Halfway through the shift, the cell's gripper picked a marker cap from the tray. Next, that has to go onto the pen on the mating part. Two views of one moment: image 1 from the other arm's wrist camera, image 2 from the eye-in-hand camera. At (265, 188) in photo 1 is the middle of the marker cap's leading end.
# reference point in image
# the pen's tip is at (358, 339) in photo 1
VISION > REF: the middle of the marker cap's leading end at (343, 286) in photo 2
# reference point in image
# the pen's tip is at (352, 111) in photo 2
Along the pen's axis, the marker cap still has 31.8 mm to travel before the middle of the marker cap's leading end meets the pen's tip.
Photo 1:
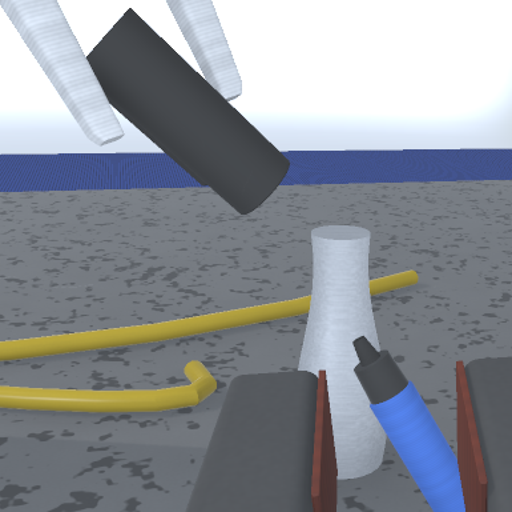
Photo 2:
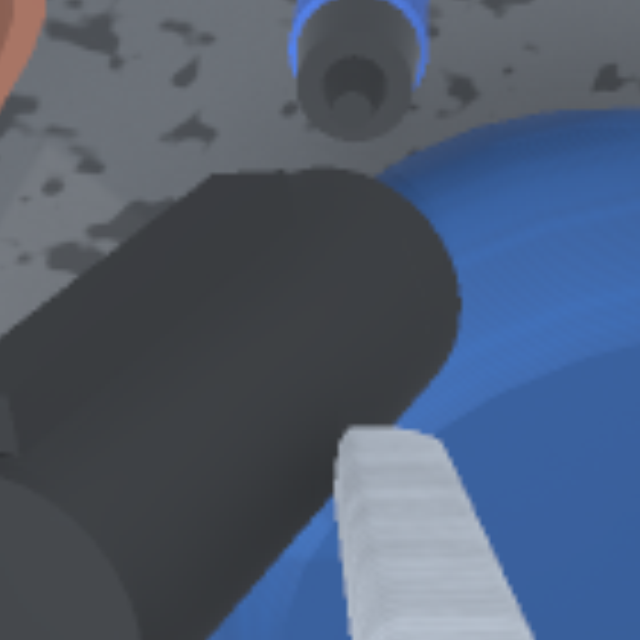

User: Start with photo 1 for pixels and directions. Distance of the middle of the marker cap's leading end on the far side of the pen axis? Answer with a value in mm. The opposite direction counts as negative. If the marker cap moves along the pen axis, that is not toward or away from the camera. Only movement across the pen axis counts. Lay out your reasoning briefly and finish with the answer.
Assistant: Photo 1: leading end at (265, 188), pen at (358, 339)
Photo 2: leading end at (343, 286), pen at (352, 111)
Let g be the gap along the axis, d the offset away from photo 1's camera, and s the offset to the right in photo 1
s ≈ -0.4 mm
In photo 1 it looks 31.4 mm out along the axis: 0.98 g + 0.22 d = 31.4
In photo 2 it looks 8.8 mm out along the axis: 0.33 g - 0.83 d + 0.45 s = 8.8
Solving: g = 31.6 mm, d = 1.8 mm
So: 1.8
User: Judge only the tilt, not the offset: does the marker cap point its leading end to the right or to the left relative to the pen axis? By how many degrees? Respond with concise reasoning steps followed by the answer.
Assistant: Leading end at (265, 188)
30 mm back along its center line: (125, 58)
If it were straight, that would be at (169, 27)
The difference has a component of 52.8 px to the left
At about 6.11 px/mm, that's 52.8 / 6.11 = 8.6 mm
Its rear end leans asin(8.6 / 30) = 17° that way, so its leading end points to the right
So: right, 17 deg
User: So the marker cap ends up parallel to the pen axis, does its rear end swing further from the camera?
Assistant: yes
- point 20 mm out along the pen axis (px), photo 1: (302, 245)
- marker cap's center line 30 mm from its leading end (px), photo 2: (47, 573)
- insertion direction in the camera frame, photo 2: [0.00, -0.23, 0.97]
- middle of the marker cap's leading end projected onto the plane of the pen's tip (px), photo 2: (361, 86)
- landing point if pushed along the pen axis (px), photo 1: (355, 338)
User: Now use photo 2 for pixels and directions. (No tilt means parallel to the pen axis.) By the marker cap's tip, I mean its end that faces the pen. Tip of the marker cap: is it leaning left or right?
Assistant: Right.
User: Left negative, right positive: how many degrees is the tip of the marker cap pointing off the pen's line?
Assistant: 21°
